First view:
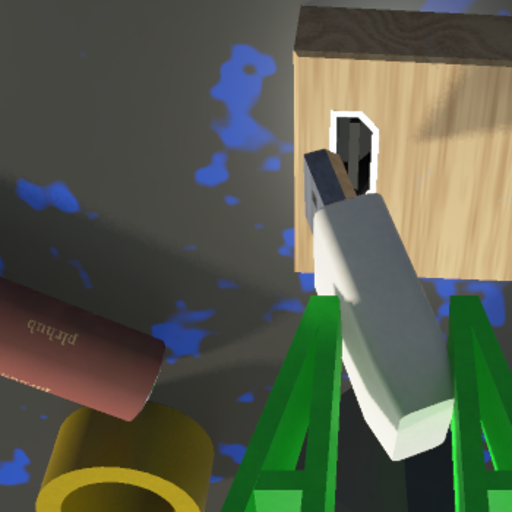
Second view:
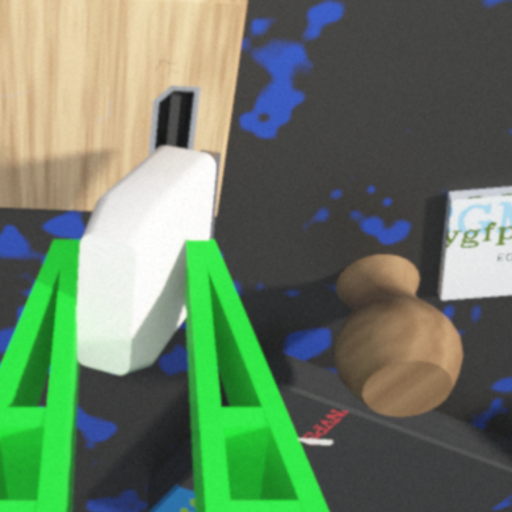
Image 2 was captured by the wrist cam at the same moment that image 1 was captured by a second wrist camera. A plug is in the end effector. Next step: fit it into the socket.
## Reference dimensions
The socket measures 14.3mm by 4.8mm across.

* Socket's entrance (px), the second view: [173, 131]
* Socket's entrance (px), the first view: [353, 160]
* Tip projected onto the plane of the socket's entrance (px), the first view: [325, 135]

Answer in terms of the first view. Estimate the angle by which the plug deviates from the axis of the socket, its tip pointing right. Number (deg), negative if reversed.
-23.0

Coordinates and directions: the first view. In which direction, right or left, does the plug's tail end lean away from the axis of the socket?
Right
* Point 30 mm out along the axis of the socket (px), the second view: [181, 287]
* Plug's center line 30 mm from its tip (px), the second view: [119, 290]
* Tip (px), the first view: [320, 179]
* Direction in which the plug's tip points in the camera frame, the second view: [0.36, -0.25, 0.90]

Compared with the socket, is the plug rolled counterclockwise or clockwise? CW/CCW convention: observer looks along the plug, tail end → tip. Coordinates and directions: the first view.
Counterclockwise
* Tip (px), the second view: [201, 197]
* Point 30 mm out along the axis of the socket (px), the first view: [344, 324]
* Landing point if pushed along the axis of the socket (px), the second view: [197, 154]

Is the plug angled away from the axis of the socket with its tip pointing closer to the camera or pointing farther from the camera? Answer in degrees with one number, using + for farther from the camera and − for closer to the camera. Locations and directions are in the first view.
-18.3

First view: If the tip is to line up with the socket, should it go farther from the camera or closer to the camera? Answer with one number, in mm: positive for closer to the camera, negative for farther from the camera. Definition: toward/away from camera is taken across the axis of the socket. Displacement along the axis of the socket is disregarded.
-3.8

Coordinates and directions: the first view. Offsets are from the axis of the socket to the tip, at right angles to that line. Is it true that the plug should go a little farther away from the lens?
Yes

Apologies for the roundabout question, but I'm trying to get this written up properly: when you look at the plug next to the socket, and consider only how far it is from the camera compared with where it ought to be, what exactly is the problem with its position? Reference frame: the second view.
It's too far from the camera

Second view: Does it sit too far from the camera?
Yes.
